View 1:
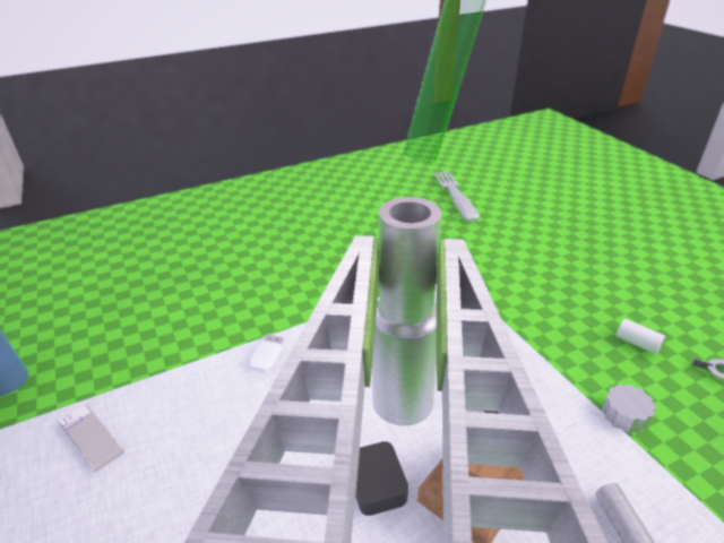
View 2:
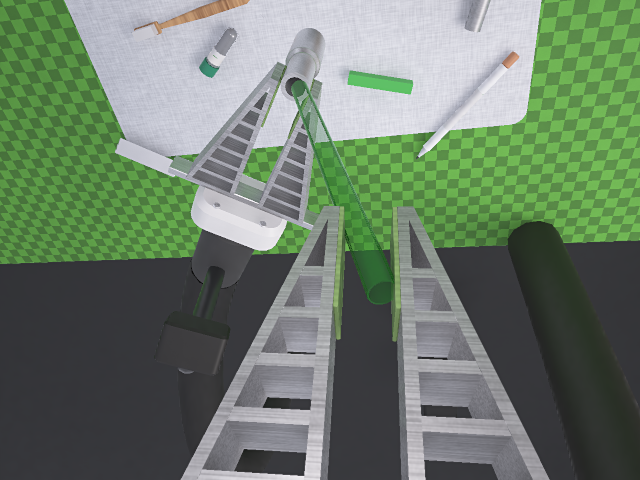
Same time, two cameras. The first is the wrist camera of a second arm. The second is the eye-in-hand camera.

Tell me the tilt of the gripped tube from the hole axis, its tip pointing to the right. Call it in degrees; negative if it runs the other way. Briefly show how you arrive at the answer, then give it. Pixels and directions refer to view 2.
Tip at (299, 88)
50 mm back along its center line: (317, 131)
If it were straight, that would be at (285, 134)
The difference has a component of 29.1 px to the right
At about 2.41 px/mm, that's 29.1 / 2.41 = 12.1 mm
Its tail end leans asin(12.1 / 50) = 14° that way, so its tip points to the left
Final answer: -14
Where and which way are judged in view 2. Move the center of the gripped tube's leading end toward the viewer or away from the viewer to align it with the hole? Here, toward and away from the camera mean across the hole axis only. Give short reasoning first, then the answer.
View 2: tip at (299, 88), hole at (295, 87)
View 1: tip at (420, 156), hole at (410, 212)
Let g be the gap along the axis, d the offset away from view 2's camera, and s the offset to the right in view 2
s ≈ 2.4 mm
In view 2 it looks -0.1 mm out along the axis: 0.39 g + 0.92 d - 0.01 s = -0.1
In view 1 it looks 13.7 mm out along the axis: 0.87 g - 0.5 d + 0.04 s = 13.7
Solving: g = 12.5 mm, d = -5.4 mm
Final answer: Away
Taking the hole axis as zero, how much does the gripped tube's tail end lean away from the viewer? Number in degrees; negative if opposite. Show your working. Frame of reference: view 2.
Tip at (299, 88)
50 mm back along its center line: (317, 131)
If it were straight, that would be at (285, 134)
The difference has a component of 11.7 px toward the viewer
At about 2.17 px/mm, that's 11.7 / 2.17 = 5.4 mm
Its tail end leans asin(5.4 / 50) = 6° that way, so its tip points away from the viewer
Final answer: -6
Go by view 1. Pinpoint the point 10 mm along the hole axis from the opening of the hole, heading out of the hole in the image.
(411, 176)
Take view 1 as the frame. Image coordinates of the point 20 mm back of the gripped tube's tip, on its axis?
(444, 73)
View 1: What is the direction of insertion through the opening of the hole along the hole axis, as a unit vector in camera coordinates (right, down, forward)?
[0.02, 0.80, 0.59]
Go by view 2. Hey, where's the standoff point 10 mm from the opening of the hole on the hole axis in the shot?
(292, 94)
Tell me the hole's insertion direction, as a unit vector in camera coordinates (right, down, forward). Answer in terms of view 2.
[0.09, -0.63, 0.77]
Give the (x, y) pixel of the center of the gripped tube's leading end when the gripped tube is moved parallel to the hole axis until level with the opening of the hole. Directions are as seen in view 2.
(302, 79)
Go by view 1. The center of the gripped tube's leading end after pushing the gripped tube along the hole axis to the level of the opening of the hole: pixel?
(417, 201)
